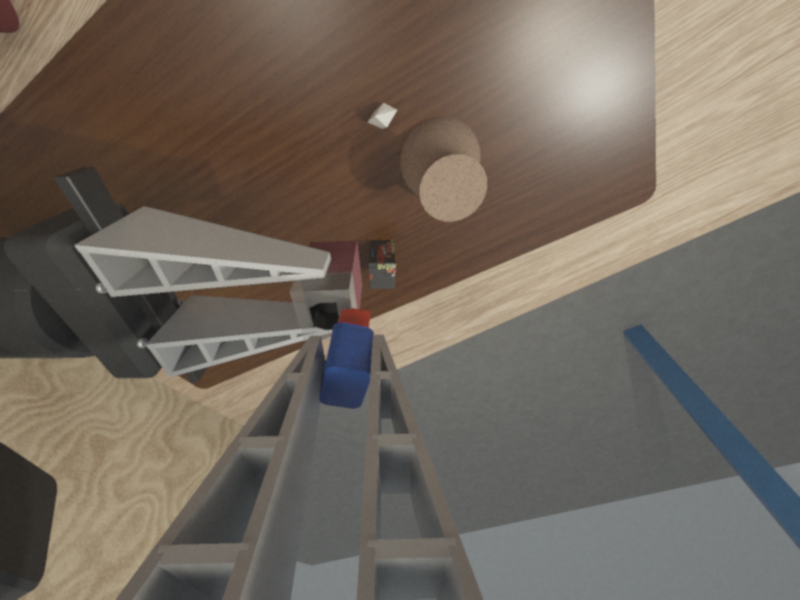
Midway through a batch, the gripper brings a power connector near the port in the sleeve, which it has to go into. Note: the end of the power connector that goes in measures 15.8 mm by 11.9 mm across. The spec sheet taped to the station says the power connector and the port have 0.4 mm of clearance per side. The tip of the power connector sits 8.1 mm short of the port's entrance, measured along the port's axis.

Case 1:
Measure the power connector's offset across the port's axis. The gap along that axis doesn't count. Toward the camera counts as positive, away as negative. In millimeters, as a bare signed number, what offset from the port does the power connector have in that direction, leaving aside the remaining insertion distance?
6.9
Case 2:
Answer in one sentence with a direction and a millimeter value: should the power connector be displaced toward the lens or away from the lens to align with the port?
It should be displaced 6.9 mm away from the lens.
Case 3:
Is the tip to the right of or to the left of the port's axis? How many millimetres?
12.3 mm right
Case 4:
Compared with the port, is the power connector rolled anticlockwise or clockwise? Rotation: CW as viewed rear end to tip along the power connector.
Clockwise
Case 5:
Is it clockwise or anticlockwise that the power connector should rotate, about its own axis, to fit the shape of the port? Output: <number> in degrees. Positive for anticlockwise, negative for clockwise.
17
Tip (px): (352, 321)
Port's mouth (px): (325, 316)
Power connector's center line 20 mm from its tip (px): (348, 356)
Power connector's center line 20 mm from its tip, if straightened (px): (348, 356)
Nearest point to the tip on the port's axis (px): (322, 328)
